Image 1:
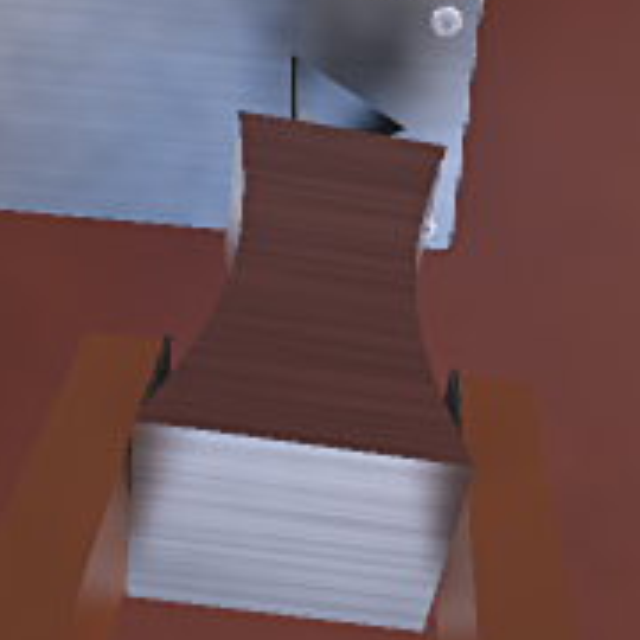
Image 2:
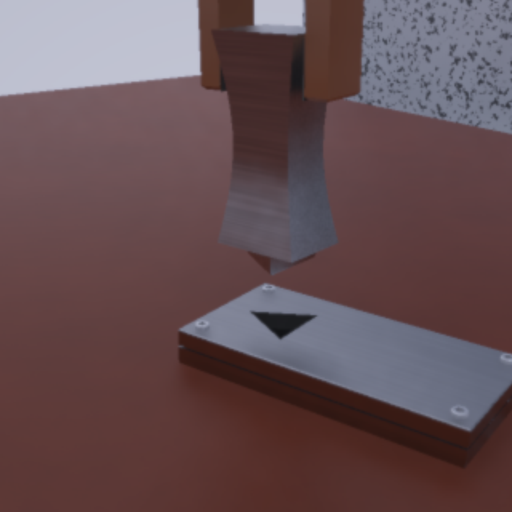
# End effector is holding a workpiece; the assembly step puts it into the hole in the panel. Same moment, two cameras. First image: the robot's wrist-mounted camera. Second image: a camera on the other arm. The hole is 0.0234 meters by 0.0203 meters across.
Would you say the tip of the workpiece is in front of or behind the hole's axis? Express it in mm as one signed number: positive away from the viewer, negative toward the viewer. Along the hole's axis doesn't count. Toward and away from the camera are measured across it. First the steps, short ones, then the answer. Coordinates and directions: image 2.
Image 2: tip at (277, 261), hole at (282, 321)
Image 1: tip at (334, 179), hole at (329, 122)
Let g be the gap along the axis, d the offset away from image 2's camera, and s the offset to the right in image 2
s ≈ -2.4 mm
In image 2 it looks 19.1 mm out along the axis: 0.91 g + 0.42 d = 19.1
In image 1 it looks 2.8 mm across the axis (right is positive): 0.68 d - 0.73 s = 2.8
Solving: g = 20.3 mm, d = 1.5 mm
=> 1.5

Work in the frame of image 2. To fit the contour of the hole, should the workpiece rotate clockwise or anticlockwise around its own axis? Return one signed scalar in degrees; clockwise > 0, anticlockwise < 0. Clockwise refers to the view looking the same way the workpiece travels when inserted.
-6

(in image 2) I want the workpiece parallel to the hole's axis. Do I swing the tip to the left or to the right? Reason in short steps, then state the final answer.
Tip at (277, 261)
50 mm back along its center line: (278, 101)
If it were straight, that would be at (284, 102)
The difference has a component of 6.3 px to the left
At about 3.39 px/mm, that's 6.3 / 3.39 = 1.9 mm
Its back end leans asin(1.9 / 50) = 2° that way, so its tip points to the right
=> Left

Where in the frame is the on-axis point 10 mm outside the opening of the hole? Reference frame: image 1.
(323, 147)

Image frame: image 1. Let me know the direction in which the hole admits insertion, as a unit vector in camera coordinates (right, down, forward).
[0.05, -0.57, 0.82]

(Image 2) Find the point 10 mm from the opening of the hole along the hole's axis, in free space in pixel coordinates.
(283, 293)

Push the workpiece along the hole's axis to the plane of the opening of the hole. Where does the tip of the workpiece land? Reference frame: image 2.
(275, 319)

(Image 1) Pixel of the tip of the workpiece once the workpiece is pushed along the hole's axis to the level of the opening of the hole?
(346, 123)

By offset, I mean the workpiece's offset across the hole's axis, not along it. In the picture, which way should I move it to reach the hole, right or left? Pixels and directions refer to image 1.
left
